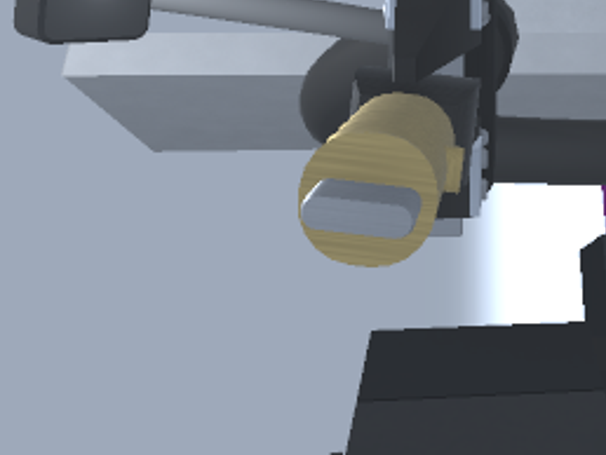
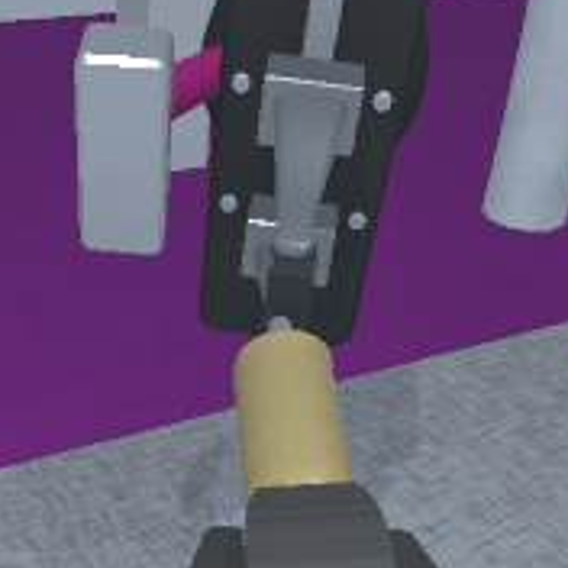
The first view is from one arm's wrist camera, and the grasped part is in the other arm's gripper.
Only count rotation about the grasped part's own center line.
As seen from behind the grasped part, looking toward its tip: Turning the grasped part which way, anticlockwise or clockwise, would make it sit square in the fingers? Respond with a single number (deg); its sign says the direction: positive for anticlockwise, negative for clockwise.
-7
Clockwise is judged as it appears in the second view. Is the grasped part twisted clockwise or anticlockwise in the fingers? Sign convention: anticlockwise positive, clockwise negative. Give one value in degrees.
7
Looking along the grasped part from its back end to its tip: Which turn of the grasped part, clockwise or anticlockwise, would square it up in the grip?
Clockwise
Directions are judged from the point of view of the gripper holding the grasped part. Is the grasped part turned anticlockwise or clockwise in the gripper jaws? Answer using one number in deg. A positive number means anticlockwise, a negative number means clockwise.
7
